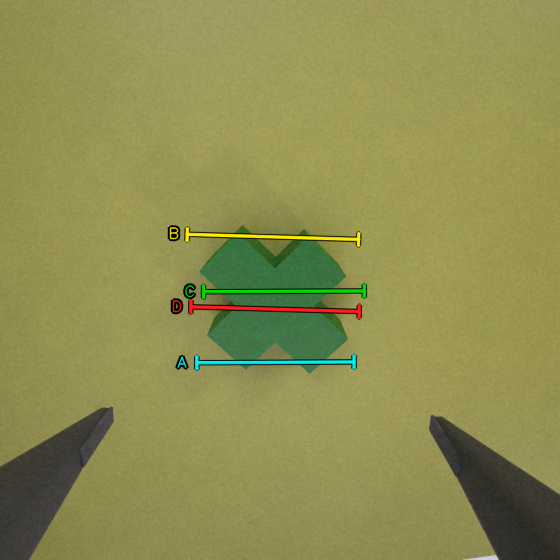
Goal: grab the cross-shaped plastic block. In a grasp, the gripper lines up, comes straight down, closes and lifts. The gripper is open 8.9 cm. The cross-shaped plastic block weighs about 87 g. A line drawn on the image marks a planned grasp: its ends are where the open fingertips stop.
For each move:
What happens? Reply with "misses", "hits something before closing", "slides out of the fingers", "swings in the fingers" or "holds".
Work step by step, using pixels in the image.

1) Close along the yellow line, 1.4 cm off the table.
Open fingertips: (187, 234) and (358, 239)
Way in: clear.
The fingers overlap it by 1.4 cm from their tips.
They meet a corner or a slope.
That's too steep for friction to hold.
Answer: slides out of the fingers
